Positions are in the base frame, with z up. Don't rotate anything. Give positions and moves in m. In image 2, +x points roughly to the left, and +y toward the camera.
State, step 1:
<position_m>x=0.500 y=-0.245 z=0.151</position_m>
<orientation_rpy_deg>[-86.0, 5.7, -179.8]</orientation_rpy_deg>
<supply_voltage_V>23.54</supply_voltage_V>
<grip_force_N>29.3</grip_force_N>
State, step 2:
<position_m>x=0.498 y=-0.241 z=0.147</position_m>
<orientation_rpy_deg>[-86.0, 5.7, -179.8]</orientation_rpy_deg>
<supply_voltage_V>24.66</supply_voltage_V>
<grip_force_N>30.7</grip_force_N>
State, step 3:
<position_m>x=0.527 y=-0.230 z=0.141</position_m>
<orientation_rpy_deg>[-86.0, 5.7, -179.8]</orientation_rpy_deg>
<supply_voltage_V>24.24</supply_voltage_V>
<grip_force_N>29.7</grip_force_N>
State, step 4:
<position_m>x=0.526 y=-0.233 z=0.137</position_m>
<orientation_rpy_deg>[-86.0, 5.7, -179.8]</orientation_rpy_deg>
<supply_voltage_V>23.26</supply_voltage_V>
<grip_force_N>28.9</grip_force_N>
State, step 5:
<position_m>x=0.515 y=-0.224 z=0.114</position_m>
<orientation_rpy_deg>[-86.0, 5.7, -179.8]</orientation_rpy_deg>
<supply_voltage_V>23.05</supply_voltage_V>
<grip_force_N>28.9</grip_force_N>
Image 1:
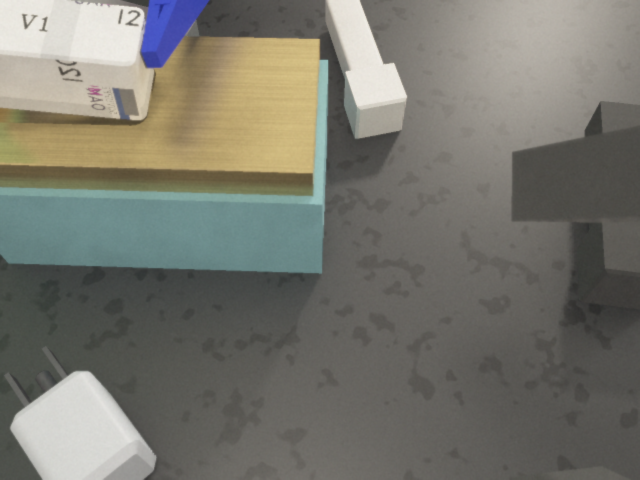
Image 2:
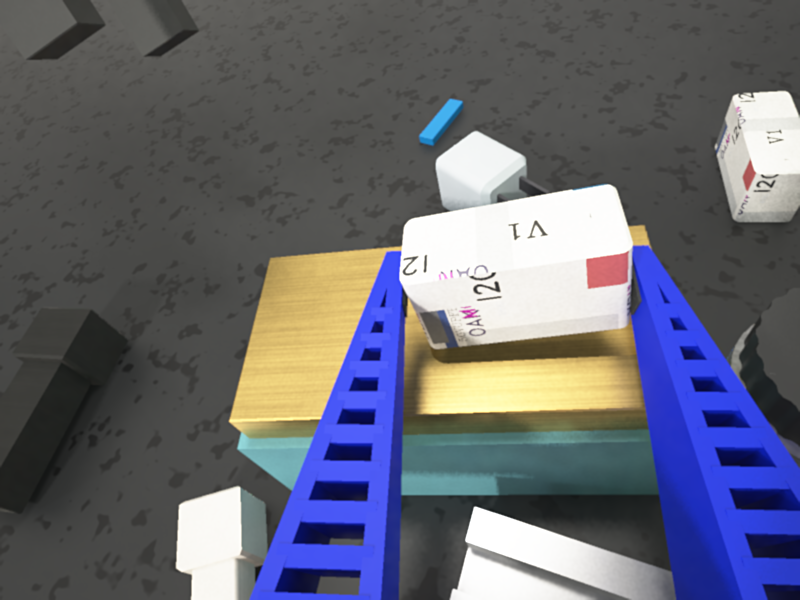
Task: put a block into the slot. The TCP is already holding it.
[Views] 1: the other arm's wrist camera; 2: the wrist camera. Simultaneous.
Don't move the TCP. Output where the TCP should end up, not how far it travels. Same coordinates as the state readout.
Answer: x=0.515 y=-0.224 z=0.114
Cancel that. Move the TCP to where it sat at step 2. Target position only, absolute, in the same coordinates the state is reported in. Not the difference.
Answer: x=0.498 y=-0.241 z=0.147
